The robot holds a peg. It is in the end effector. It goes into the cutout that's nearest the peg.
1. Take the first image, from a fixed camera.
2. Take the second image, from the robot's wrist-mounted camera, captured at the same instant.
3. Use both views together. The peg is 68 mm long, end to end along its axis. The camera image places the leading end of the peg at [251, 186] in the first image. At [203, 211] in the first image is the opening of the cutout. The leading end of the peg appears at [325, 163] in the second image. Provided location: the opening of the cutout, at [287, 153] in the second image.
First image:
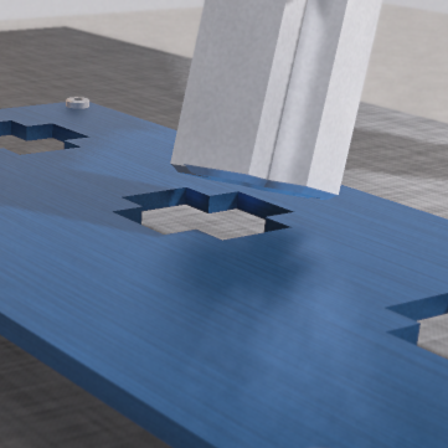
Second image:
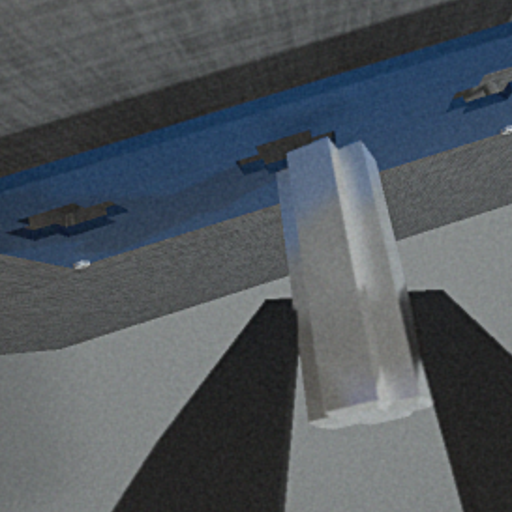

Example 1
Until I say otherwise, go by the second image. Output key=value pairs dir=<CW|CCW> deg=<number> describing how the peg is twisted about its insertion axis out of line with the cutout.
dir=CCW deg=18.3
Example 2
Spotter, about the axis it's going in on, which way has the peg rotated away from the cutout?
Counterclockwise
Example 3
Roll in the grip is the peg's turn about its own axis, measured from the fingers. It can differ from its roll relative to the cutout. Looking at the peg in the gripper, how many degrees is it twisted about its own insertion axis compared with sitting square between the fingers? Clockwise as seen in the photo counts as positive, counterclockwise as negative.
-21.1°
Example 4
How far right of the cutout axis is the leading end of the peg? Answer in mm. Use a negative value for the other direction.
9.5
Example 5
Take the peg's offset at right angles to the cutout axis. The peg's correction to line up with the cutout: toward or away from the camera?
Away
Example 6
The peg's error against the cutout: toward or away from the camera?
Toward
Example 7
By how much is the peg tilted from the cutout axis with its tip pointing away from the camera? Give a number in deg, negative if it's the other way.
16.7
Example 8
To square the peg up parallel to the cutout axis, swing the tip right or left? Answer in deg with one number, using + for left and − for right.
7.1
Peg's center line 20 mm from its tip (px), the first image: [277, 67]
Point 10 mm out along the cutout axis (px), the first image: [207, 156]
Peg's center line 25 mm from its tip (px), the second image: [340, 242]
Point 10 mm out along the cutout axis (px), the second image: [298, 185]
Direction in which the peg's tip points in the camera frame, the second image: [-0.16, -0.84, 0.52]
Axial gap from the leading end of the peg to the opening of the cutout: 6.7 mm
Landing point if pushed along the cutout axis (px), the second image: [318, 141]
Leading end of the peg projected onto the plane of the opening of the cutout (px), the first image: [247, 223]
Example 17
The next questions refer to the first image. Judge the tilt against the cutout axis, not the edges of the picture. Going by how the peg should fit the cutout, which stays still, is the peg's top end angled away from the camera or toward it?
The top end is angled 16.6 degrees away from the camera.
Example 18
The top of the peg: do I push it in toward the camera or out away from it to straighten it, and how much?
In toward the camera, 16.6 degrees
